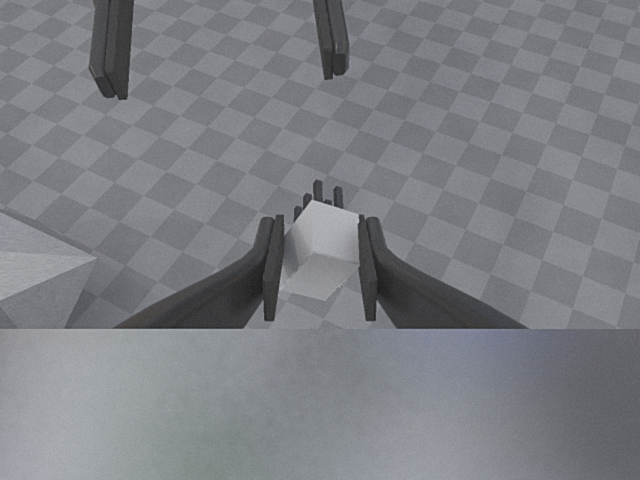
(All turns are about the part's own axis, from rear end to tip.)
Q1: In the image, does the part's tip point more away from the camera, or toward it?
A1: away

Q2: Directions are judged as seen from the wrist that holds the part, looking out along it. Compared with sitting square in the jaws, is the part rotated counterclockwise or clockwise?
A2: clockwise
